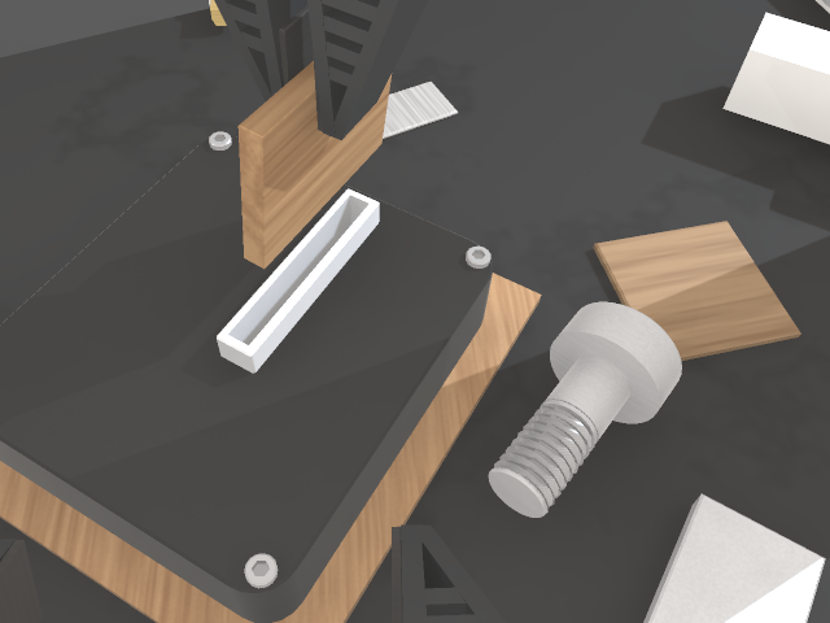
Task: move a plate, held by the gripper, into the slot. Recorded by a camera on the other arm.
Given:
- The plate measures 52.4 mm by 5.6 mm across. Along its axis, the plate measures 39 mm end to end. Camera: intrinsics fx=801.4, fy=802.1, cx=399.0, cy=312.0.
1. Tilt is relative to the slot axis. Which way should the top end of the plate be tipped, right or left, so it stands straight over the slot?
It should be tipped left.

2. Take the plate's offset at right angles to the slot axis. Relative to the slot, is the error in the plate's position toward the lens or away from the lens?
Away from the lens

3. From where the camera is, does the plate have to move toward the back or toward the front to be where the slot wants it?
front

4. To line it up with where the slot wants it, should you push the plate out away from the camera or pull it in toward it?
Pull in

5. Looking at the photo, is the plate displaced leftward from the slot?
No
